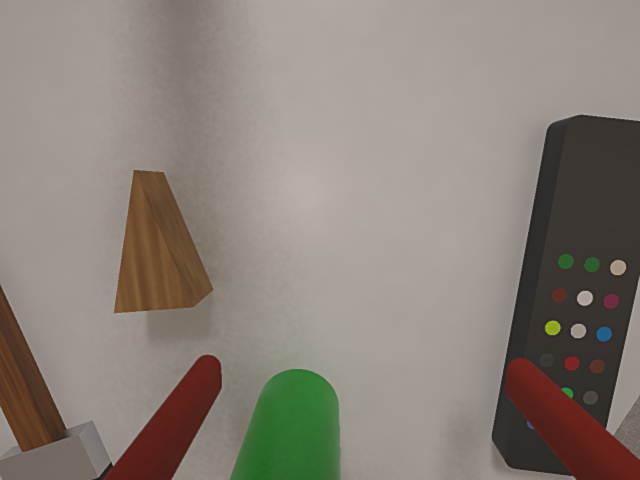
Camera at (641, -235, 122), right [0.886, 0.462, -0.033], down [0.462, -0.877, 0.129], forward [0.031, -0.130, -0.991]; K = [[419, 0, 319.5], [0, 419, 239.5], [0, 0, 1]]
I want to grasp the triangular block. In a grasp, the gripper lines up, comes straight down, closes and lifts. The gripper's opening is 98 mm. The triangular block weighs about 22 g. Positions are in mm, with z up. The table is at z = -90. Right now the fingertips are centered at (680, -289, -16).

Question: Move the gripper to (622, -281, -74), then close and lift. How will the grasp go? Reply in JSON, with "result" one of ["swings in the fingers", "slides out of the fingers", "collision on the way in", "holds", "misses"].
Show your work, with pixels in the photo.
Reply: Open fingertips: (152, 251) and (356, 252)
Their height above the table: 16 mm
Way in: a finger hits the triangular block at (129, 240).
Answer: {"result": "collision on the way in"}

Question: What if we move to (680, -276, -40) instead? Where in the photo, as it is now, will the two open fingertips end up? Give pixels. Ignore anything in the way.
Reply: (251, 322) and (498, 324)

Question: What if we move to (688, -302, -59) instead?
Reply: (249, 362) and (466, 365)

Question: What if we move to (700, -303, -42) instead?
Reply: (266, 397) and (504, 400)

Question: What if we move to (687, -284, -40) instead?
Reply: (258, 345) and (502, 348)

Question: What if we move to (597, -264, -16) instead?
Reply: (31, 201) and (322, 201)
